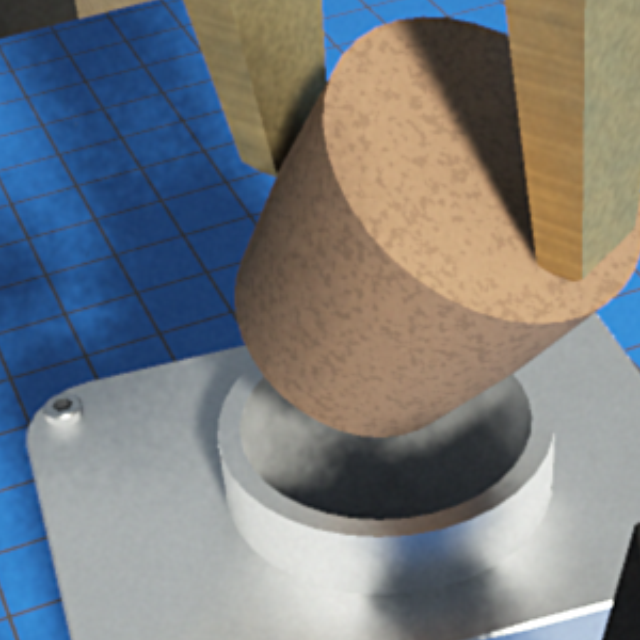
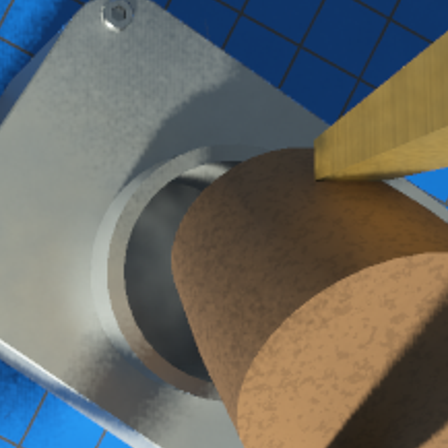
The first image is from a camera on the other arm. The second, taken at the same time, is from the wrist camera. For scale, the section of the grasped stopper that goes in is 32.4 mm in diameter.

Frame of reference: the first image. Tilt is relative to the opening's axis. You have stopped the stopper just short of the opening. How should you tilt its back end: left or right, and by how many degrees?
Left, 27°
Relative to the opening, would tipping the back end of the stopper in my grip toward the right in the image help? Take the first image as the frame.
No
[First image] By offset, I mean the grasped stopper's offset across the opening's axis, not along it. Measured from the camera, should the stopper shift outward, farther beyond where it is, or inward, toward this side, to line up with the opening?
Inward
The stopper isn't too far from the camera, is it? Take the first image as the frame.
Yes, it is.
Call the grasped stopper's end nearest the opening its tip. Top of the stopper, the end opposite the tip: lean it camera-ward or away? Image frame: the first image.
Away
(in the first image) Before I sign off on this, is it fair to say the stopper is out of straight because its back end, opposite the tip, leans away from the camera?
No
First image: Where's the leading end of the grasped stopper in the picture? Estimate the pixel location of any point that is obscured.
(354, 321)
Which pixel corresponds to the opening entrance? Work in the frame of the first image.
(384, 418)
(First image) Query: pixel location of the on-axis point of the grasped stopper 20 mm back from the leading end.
(439, 222)
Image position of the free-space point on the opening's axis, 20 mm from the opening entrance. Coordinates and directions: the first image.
(377, 273)
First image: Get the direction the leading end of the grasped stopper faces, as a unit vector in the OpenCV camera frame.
[-0.37, 0.41, 0.83]
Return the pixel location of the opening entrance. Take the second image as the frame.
(233, 272)
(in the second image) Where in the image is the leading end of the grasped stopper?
(273, 240)
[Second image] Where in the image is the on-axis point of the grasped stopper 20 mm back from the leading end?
(343, 328)
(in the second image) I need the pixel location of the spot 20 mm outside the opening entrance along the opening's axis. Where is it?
(298, 270)
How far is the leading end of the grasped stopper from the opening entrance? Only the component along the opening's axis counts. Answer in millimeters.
11.5 mm
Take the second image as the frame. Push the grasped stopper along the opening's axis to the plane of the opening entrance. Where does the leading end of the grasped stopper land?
(237, 244)
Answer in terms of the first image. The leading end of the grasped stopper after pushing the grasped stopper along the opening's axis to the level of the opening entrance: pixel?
(359, 401)
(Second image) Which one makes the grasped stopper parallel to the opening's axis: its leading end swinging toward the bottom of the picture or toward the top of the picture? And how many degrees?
34° down
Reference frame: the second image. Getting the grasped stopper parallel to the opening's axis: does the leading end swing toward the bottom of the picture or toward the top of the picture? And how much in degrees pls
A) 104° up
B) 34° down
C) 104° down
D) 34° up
B
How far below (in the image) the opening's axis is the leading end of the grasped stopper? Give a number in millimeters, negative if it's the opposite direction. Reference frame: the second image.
-4.2
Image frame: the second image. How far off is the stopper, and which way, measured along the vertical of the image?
4.2 mm toward the top
